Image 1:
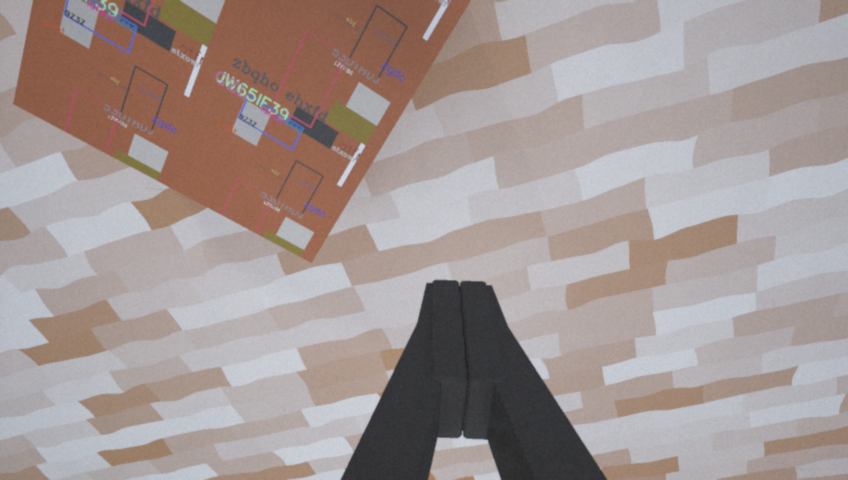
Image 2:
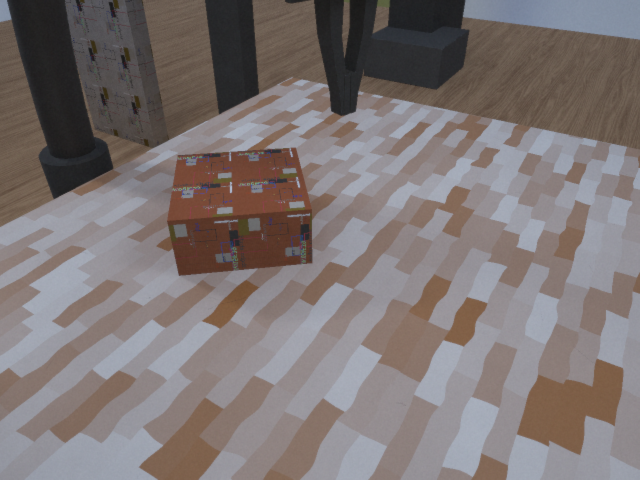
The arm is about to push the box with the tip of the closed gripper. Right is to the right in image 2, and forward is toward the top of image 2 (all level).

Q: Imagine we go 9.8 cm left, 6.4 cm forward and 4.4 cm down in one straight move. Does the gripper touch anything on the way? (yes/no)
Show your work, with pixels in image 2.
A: Path of the gripper's tip: (343, 111) to (254, 126)
Height above the table: 14.1 cm to 9.7 cm
Nothing is in the way.
Answer: no
